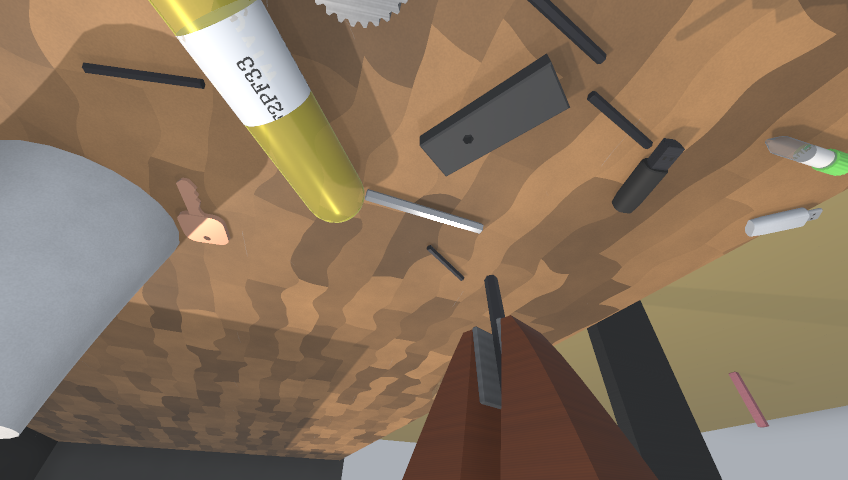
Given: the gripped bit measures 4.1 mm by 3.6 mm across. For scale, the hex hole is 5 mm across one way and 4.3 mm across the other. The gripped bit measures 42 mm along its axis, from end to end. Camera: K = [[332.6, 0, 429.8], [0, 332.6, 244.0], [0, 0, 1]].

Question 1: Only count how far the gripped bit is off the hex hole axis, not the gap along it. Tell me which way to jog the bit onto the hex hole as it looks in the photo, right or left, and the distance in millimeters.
Left, 1.7 millimeters
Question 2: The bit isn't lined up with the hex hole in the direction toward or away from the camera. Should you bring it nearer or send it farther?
Nearer
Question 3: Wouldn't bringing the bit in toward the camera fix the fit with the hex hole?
Yes
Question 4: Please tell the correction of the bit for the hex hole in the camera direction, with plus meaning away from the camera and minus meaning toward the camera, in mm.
-5.2 mm
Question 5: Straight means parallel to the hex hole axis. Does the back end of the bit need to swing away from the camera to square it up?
Yes
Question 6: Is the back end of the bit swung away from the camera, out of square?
No
